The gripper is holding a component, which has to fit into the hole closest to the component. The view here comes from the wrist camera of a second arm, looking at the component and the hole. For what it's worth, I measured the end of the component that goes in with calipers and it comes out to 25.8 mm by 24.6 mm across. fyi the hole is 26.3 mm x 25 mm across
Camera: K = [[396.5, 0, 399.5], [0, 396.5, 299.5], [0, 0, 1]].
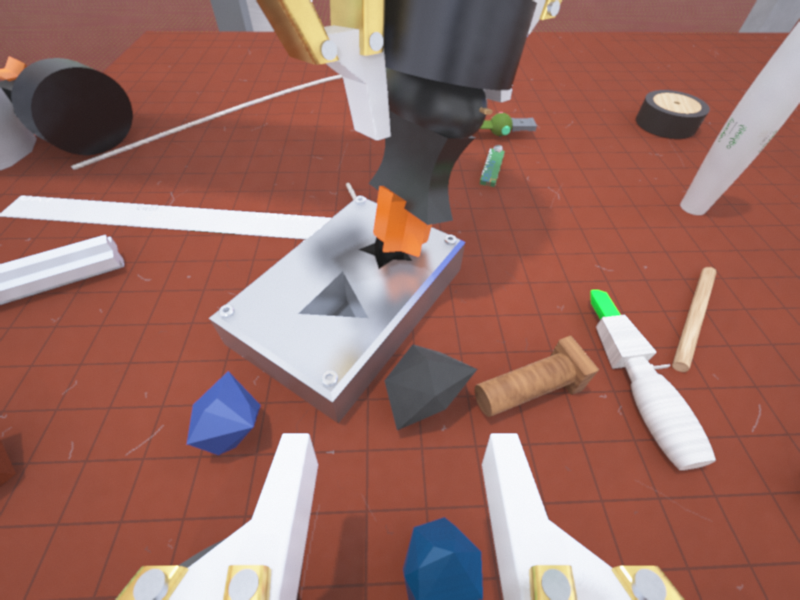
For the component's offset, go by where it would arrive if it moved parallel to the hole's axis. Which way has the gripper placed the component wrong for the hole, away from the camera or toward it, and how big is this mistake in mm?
Toward the camera, 1.5 mm.
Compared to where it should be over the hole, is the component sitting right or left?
right
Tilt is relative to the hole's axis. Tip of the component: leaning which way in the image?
Left
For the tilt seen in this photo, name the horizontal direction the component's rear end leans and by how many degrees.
Right, 9.0°
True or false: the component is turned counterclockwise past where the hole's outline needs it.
False
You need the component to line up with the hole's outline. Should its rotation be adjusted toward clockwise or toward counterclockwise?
It should be adjusted toward counterclockwise.
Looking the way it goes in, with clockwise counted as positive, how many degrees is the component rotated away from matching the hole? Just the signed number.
+20.7
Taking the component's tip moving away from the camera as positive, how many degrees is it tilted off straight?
-14.2°
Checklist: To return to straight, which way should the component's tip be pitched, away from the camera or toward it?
The tip should be pitched 14.2° away from the camera.
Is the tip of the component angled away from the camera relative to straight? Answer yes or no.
no
